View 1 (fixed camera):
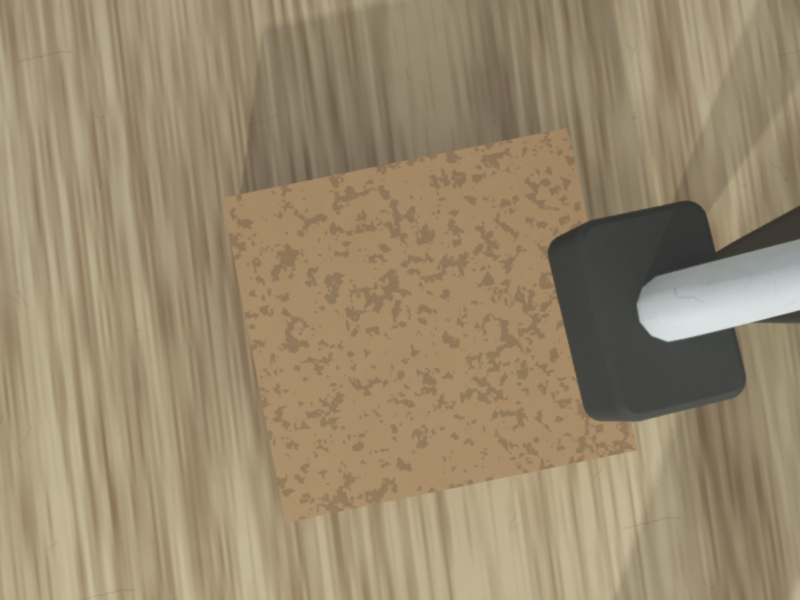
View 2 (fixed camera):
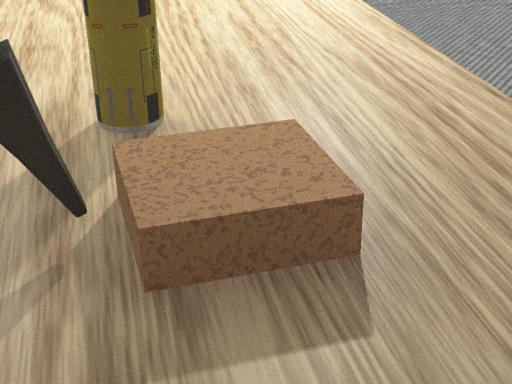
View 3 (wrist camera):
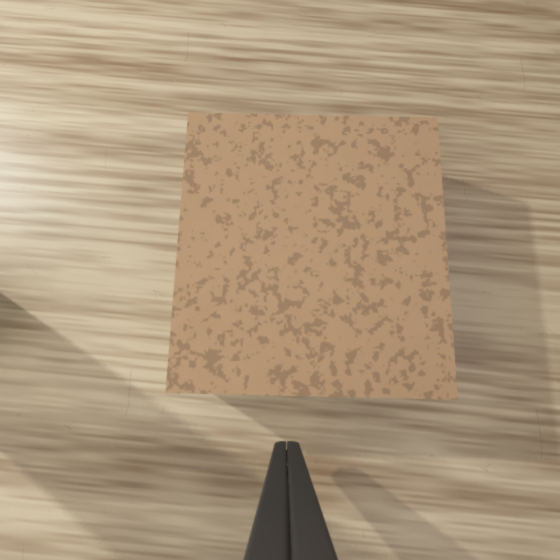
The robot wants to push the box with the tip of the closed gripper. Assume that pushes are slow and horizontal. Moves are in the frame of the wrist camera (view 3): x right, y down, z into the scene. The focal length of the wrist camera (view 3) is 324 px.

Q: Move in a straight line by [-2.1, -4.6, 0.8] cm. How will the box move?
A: It slides, and turns clockwise by about 15° (seen from above).

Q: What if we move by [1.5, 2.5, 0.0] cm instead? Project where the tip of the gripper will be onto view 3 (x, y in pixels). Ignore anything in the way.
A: [322, 505]

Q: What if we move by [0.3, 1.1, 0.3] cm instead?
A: [293, 468]

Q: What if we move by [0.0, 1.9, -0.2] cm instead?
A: [286, 493]

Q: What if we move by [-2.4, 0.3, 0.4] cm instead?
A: [232, 449]
